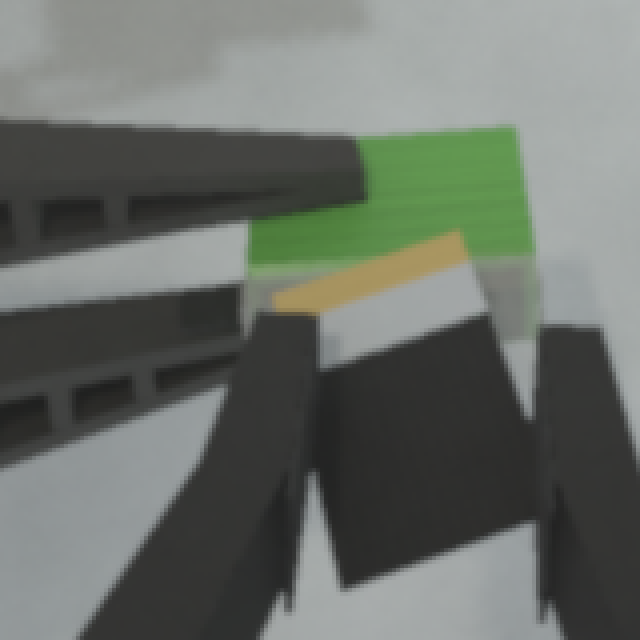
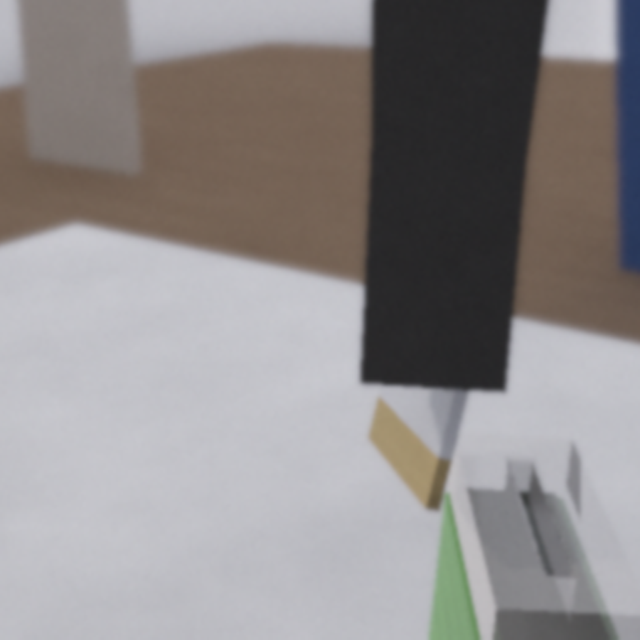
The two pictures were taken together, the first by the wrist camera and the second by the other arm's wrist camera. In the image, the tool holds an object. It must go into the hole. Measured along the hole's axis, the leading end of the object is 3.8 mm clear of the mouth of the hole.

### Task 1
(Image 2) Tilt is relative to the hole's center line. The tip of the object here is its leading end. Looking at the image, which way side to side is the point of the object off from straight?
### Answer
Left

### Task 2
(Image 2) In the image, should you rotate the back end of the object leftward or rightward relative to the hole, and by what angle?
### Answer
Leftward, 7.1°

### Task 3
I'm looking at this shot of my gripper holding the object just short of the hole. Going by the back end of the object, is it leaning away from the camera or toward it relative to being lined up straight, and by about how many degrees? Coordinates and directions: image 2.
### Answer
Away from the camera, 13.0°

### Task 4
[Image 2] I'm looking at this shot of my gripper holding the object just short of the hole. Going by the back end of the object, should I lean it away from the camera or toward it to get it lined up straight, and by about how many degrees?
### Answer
Toward the camera, 13.0°

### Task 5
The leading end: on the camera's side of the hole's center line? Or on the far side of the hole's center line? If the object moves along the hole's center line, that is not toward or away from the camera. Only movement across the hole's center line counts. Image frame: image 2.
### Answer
camera's side

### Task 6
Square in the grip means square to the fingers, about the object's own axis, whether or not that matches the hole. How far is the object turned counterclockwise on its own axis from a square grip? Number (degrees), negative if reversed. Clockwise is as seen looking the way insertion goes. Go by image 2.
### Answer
14.2

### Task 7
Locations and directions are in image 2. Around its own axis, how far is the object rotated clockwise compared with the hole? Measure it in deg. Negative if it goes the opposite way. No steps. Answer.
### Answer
-10.2
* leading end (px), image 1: x=367, y=266
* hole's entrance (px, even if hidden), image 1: x=396, y=347
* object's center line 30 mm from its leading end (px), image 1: x=449, y=543
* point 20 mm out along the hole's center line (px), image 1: x=401, y=500
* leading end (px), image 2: x=400, y=471
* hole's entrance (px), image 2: x=539, y=511
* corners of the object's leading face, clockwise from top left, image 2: x=367, y=438, x=379, y=440, x=439, y=512, x=425, y=509
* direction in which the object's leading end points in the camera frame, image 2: [-0.25, 0.96, -0.09]
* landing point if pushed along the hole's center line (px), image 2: x=395, y=514
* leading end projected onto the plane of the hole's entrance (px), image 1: x=367, y=241

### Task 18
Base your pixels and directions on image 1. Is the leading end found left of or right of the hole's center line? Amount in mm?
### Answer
left, 2.5 mm

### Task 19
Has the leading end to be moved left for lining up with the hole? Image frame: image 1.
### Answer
no
